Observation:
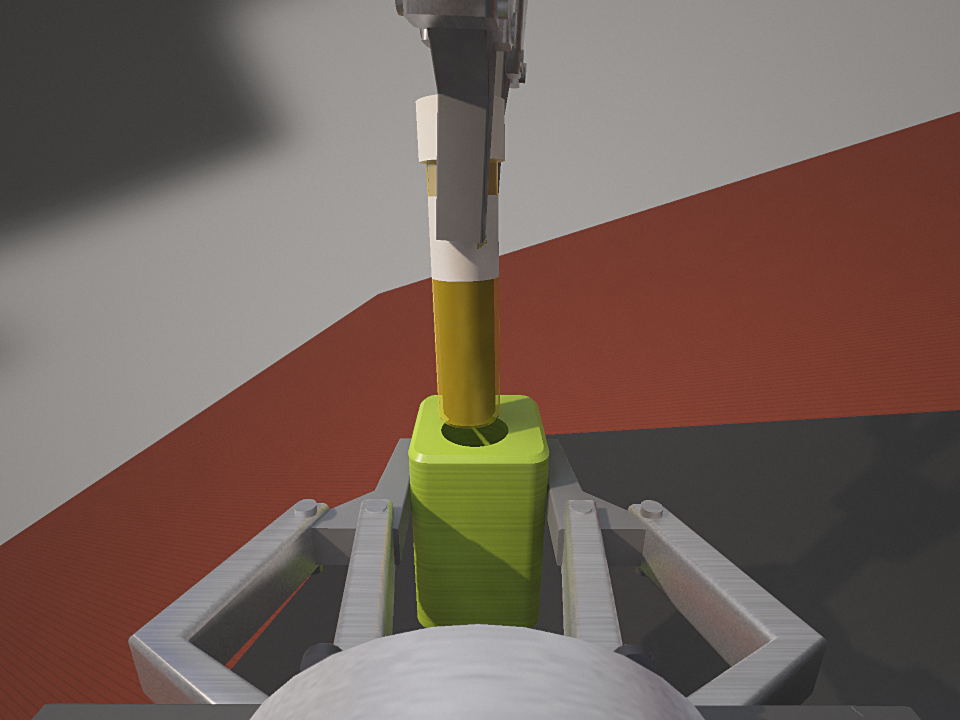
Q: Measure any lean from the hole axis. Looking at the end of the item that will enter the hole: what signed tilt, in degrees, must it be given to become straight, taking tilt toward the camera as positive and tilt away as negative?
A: -3.5°
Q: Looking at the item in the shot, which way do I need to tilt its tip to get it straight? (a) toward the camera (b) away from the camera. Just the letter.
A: b
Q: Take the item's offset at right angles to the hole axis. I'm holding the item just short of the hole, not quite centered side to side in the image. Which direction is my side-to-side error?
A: Leftward.
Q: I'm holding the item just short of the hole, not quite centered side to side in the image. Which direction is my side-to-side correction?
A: Rightward.
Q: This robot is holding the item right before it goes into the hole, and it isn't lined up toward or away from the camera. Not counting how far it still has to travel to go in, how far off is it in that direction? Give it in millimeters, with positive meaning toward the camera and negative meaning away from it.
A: -2 mm
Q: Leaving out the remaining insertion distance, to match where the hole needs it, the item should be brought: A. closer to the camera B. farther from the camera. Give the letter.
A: A
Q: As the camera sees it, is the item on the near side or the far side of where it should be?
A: the far side
